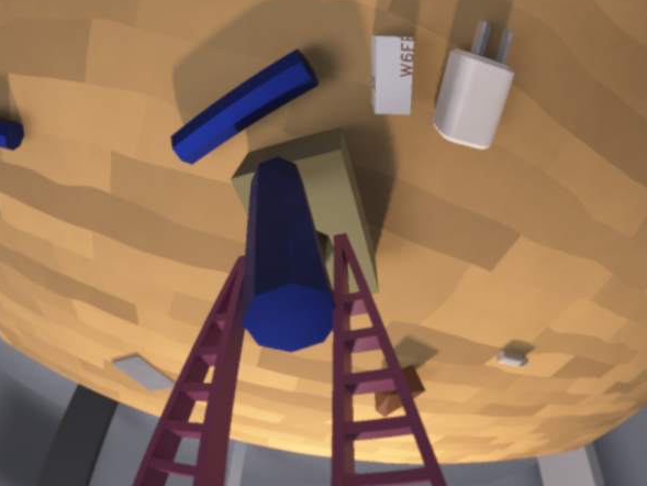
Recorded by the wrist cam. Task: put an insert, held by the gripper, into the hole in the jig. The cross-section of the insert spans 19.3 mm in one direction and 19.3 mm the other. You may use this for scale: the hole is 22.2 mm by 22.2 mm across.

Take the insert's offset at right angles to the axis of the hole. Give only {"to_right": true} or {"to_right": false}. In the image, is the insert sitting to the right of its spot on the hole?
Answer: {"to_right": false}
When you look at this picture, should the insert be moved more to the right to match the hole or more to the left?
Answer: right
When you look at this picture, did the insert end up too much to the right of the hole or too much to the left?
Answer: left
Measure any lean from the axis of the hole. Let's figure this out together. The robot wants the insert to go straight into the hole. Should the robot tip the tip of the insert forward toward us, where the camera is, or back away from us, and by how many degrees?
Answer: Forward toward us, 7 degrees.
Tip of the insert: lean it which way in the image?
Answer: Right
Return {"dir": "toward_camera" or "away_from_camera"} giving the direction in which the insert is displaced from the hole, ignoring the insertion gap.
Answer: {"dir": "toward_camera"}
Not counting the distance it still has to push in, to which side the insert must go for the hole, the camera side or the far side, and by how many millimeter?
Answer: To the far side, 39.1 mm.
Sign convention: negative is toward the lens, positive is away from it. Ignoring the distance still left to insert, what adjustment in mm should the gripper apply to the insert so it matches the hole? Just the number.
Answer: 39.1
